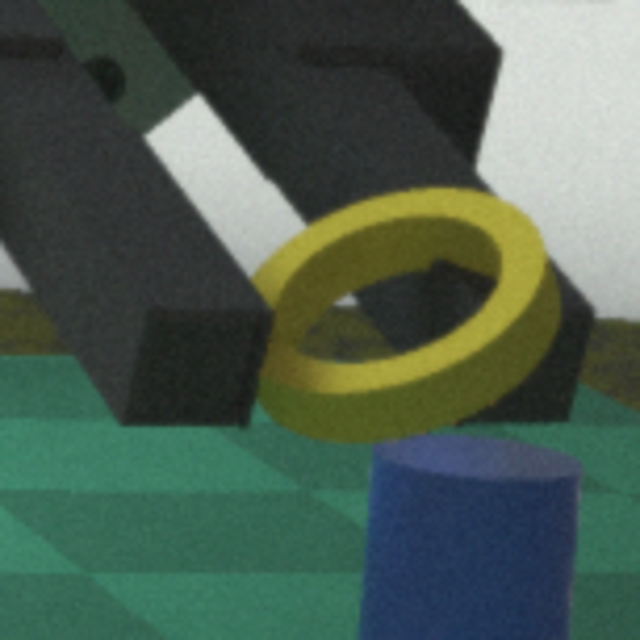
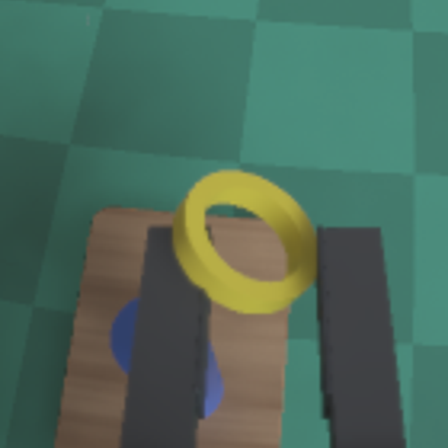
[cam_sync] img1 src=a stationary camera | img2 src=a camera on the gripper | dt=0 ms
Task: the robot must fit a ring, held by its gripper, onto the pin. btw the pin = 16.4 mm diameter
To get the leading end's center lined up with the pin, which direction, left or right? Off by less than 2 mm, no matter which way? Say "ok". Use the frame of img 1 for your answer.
Right

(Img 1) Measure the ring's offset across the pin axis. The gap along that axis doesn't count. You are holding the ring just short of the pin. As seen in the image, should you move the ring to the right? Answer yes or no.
Yes

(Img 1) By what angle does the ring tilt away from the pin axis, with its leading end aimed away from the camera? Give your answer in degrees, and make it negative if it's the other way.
28

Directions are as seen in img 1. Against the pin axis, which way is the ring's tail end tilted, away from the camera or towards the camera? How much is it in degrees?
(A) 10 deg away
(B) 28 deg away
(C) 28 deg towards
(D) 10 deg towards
C

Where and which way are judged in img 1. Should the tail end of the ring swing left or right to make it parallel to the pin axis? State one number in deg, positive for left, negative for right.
-19

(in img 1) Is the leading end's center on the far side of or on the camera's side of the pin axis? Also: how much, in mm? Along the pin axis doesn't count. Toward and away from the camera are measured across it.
Camera's side, 18 mm
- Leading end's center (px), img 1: (406, 341)
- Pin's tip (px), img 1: (477, 456)
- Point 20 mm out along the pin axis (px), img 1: (498, 199)
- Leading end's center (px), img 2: (239, 248)
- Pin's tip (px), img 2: (158, 338)
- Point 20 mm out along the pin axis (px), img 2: (142, 309)
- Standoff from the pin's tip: 11 mm
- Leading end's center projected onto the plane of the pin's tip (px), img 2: (241, 269)
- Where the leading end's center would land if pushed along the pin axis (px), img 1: (394, 495)

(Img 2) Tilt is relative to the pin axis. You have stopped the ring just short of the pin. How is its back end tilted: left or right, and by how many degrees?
Right, 33°

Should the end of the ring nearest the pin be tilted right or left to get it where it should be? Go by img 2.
right

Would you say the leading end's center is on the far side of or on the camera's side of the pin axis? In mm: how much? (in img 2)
Far side, 8 mm

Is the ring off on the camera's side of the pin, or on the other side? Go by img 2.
the other side
